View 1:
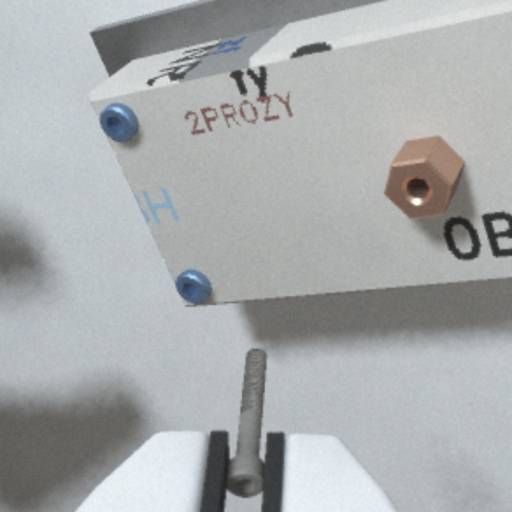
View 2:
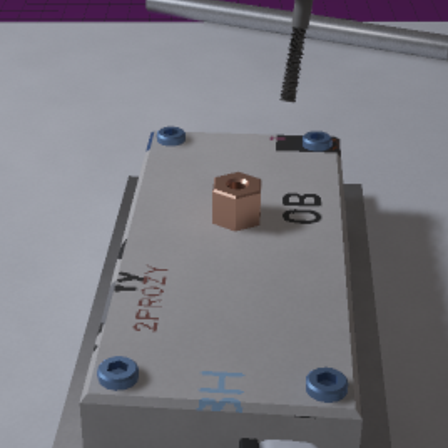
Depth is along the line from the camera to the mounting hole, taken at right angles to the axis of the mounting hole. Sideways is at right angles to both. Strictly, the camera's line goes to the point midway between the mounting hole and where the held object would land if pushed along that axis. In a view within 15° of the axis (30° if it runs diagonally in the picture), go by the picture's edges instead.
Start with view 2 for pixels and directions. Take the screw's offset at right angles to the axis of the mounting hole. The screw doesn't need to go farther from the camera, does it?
Yes, it does.
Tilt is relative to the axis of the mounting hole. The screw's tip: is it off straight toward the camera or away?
Toward, by 20°.
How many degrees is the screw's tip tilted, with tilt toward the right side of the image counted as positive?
-7°
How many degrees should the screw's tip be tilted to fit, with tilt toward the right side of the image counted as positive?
7°
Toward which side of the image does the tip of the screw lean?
Left
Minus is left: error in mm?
8.6 mm
